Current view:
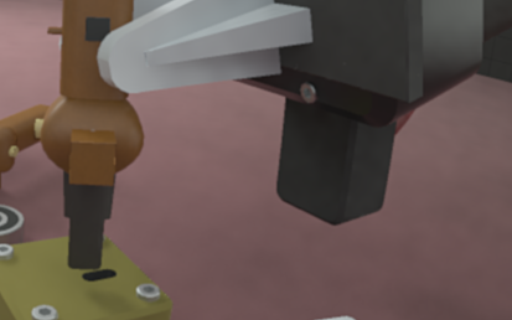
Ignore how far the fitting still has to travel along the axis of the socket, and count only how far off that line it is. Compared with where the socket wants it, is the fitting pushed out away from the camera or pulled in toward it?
Pulled in
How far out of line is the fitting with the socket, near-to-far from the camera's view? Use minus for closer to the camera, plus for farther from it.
-3 mm
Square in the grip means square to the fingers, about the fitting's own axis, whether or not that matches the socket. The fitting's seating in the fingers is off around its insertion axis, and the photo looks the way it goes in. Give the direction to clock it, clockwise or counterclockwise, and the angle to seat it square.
counterclockwise, 26°
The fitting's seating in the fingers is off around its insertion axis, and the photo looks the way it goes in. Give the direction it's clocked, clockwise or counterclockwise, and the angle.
clockwise, 26°
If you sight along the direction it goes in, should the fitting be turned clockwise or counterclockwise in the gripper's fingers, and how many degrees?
Counterclockwise, 26 degrees
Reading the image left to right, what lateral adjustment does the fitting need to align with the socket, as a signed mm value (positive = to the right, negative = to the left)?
+4 mm
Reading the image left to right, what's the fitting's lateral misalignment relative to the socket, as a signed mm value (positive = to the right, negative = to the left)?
-4 mm
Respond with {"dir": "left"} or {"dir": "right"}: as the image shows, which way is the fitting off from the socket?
{"dir": "left"}
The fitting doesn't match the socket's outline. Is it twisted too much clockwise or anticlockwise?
clockwise
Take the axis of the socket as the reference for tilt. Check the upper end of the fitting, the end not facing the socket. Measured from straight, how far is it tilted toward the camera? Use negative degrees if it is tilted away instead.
-2°
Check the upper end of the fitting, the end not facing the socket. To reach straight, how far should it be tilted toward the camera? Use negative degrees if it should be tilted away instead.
2°
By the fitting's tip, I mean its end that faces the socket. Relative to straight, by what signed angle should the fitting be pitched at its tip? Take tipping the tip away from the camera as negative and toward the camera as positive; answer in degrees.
-2°
